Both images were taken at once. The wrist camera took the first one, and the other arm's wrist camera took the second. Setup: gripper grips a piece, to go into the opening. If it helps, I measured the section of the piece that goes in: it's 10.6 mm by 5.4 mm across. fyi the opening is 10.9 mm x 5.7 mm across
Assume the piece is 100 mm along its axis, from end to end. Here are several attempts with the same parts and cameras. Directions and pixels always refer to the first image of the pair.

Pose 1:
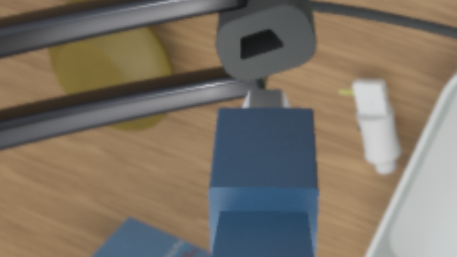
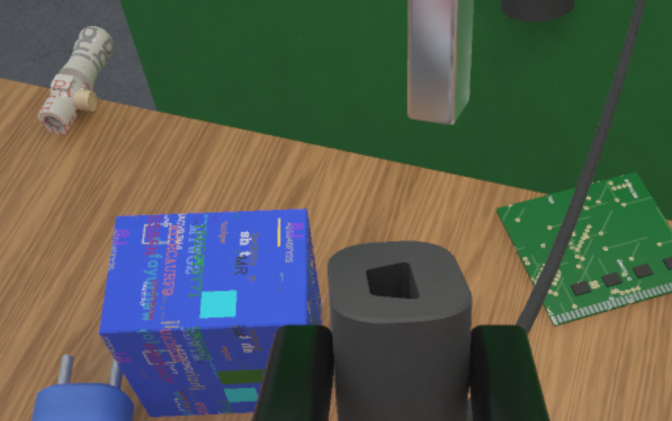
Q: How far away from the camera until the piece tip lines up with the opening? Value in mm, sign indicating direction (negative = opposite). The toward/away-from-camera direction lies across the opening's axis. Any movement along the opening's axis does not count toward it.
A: -5.1
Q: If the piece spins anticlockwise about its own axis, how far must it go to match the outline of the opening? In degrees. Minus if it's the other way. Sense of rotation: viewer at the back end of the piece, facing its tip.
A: +20
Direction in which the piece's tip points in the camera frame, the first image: [-0.07, -0.67, 0.74]

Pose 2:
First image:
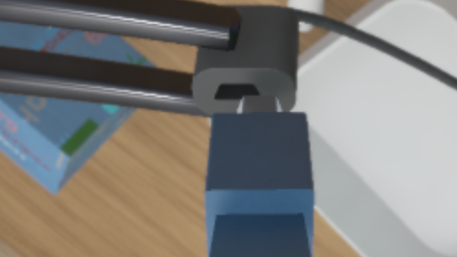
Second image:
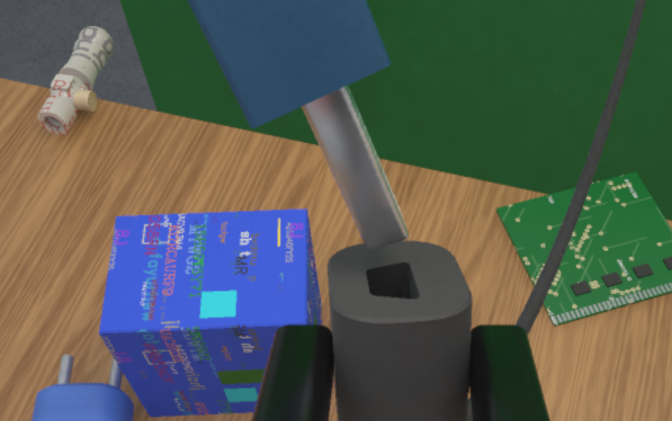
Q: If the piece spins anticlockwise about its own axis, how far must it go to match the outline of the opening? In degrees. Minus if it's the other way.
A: +1
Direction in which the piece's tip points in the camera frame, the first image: [-0.08, -0.65, 0.76]

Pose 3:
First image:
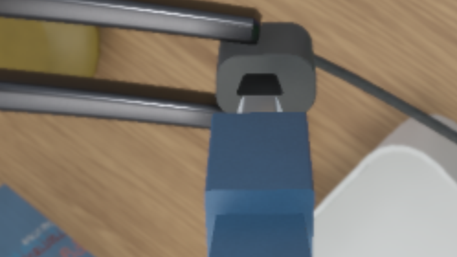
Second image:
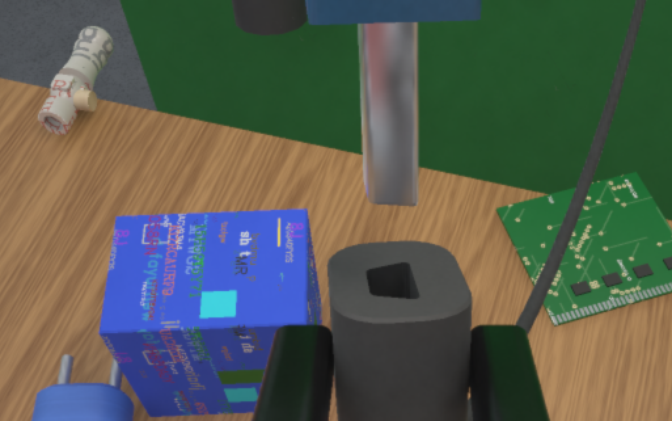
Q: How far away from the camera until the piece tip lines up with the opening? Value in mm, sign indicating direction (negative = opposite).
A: 0.0
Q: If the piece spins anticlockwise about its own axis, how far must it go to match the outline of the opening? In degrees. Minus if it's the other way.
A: 0
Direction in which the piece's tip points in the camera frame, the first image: [-0.08, -0.65, 0.76]

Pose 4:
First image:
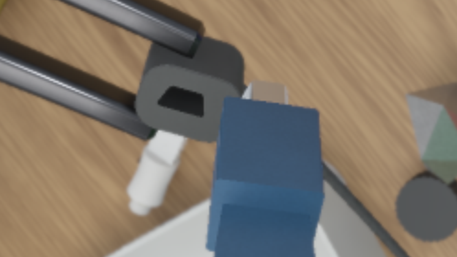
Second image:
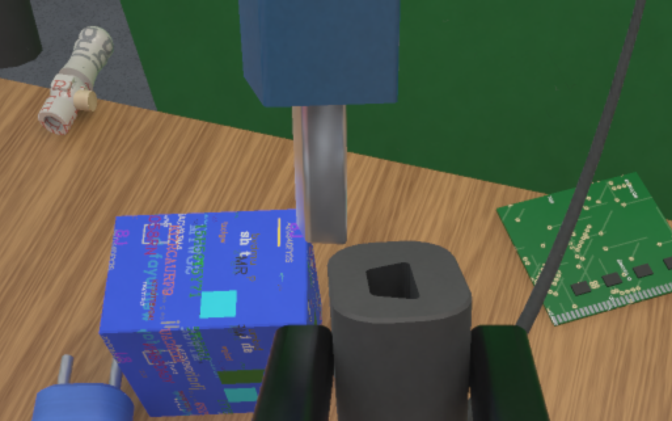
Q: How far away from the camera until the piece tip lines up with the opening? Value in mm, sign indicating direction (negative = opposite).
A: +3.8
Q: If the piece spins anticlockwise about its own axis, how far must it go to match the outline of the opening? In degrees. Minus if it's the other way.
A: -10
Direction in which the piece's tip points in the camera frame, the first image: [-0.06, -0.68, 0.73]
